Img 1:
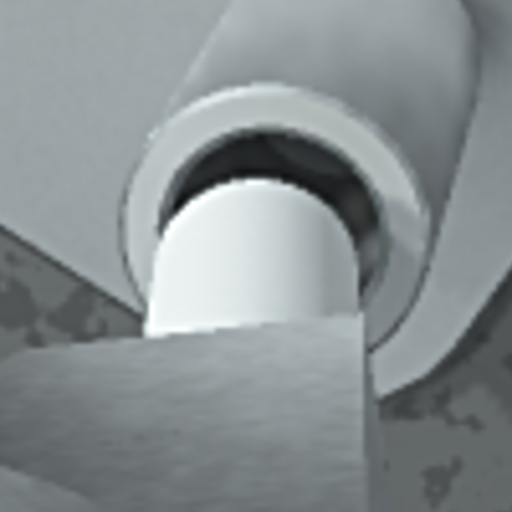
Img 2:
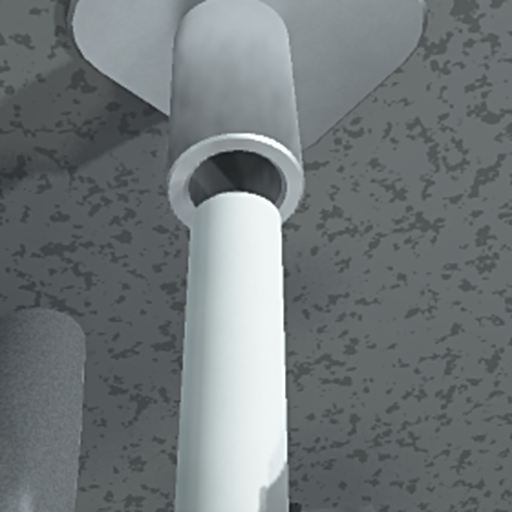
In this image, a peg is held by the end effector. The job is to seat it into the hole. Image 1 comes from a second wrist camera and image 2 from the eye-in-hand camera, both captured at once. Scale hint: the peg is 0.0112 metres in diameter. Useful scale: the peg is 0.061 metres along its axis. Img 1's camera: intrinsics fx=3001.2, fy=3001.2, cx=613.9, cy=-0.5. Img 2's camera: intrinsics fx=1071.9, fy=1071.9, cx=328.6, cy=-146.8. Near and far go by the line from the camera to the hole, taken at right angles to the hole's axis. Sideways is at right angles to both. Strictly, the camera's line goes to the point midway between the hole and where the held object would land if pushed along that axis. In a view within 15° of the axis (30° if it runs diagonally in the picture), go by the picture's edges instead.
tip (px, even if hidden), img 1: x=256, y=268
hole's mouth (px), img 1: x=273, y=237
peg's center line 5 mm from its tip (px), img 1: x=255, y=303
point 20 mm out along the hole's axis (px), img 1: x=213, y=375
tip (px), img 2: x=236, y=216
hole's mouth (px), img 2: x=235, y=190
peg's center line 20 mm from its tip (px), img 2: x=233, y=366
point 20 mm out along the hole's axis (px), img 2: x=239, y=315
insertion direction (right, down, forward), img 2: [-0.10, -0.42, 0.90]
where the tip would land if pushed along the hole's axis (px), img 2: x=235, y=189
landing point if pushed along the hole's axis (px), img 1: x=270, y=238
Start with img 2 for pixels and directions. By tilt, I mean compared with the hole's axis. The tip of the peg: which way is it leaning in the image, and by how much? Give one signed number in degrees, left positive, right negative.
-2°
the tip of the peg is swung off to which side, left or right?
right
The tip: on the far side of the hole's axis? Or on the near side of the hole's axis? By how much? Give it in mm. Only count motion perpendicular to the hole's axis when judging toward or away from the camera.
0.2 mm to the near side
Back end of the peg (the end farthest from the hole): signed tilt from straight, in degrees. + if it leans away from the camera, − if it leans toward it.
8°
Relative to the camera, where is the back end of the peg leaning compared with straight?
Away from the camera
